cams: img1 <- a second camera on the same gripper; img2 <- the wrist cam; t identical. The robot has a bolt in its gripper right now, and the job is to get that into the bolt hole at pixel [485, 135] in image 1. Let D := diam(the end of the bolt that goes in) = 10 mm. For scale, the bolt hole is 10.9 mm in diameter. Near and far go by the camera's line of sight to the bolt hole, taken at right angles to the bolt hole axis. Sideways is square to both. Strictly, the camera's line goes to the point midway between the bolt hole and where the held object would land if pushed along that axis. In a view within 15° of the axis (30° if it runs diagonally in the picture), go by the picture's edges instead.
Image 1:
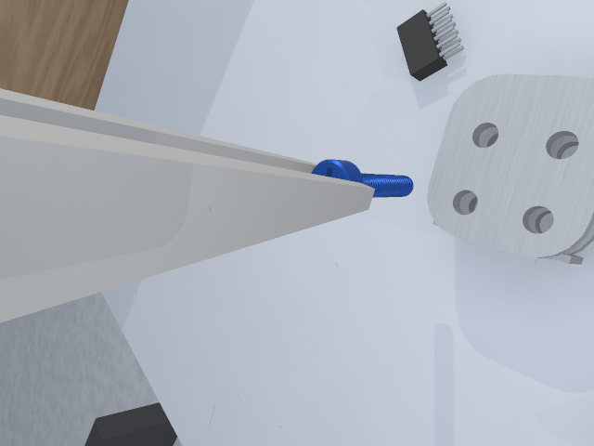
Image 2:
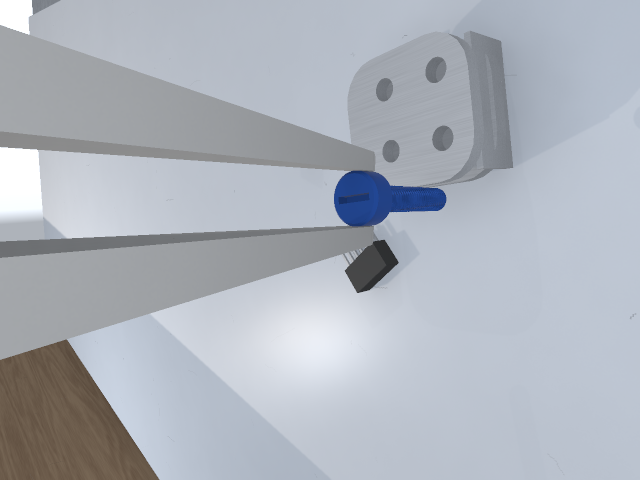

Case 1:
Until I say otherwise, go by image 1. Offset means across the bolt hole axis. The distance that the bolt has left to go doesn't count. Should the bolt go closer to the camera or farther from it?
Closer
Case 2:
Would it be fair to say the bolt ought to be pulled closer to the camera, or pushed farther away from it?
pulled
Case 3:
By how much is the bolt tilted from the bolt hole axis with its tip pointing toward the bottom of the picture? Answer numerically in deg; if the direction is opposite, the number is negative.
-7
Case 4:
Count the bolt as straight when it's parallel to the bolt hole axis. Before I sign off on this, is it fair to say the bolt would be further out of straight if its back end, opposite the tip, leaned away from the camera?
No
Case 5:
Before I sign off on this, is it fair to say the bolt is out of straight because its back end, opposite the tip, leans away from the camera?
No
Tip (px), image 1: [404, 186]
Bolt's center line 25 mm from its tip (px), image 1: [375, 185]
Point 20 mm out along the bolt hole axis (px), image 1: [467, 123]
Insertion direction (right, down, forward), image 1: [0.67, 0.08, 0.74]
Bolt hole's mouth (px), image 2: [390, 151]
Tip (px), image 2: [436, 199]
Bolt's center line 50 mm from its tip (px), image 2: [367, 198]
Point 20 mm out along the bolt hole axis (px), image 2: [362, 150]
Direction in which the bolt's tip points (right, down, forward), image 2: [0.67, -0.06, 0.74]
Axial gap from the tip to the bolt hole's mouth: 8.2 mm
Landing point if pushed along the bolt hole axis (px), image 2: [447, 198]
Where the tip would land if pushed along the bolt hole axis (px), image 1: [412, 188]
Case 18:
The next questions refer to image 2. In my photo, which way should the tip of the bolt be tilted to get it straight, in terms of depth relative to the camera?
Toward the camera
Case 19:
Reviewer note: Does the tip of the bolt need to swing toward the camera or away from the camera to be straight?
The tip needs to swing 7° toward the camera.
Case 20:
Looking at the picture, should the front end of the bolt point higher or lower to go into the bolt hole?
higher
